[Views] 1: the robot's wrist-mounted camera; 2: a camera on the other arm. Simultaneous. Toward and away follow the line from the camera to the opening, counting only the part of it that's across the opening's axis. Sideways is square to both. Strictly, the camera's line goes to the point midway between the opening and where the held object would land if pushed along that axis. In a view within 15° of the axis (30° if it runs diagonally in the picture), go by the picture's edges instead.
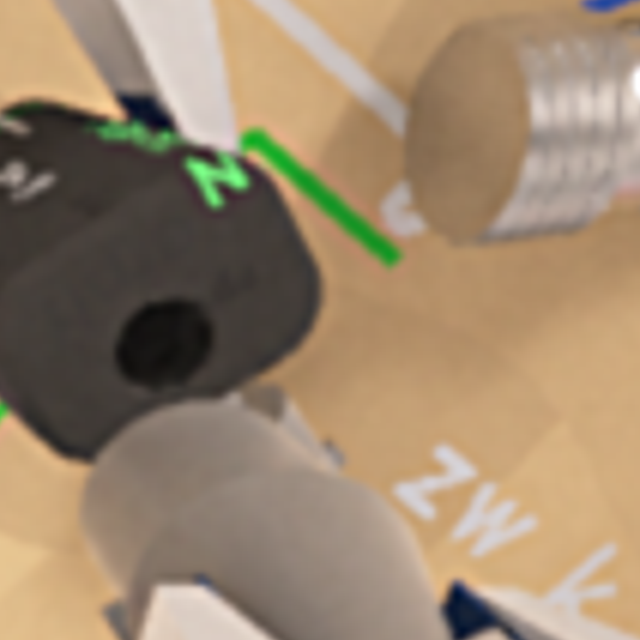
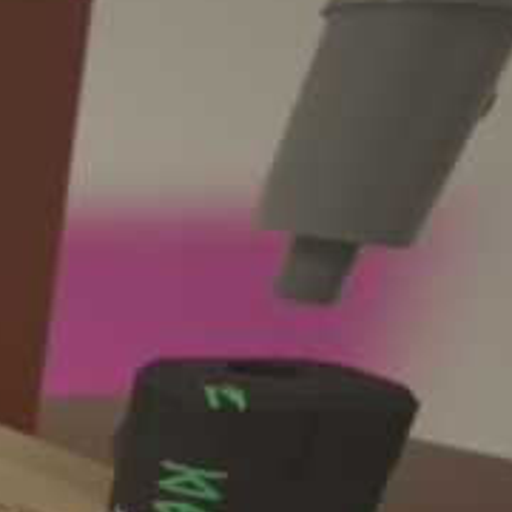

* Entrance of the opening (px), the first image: (165,346)
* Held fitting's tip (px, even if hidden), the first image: (167,475)
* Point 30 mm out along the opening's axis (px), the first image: (317,441)
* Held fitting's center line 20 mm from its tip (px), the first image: (231,550)
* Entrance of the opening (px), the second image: (264,368)
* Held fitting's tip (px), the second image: (299,298)
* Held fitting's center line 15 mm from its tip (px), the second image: (355,172)
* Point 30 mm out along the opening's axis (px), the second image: (343,94)
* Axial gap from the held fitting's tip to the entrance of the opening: 8 mm
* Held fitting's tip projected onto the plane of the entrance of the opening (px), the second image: (282,356)
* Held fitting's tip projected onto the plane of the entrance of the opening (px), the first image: (136,450)

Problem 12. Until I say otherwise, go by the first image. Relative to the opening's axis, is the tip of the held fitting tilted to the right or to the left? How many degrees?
7.3° right

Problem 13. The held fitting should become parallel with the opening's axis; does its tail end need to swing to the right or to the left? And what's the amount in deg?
7.3° right

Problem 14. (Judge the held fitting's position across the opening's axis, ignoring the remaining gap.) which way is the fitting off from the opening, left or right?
left

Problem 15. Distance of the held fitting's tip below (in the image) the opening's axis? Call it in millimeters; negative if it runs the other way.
10

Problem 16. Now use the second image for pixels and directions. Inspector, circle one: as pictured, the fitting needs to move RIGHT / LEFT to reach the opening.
Left

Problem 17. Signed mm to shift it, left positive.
2 mm
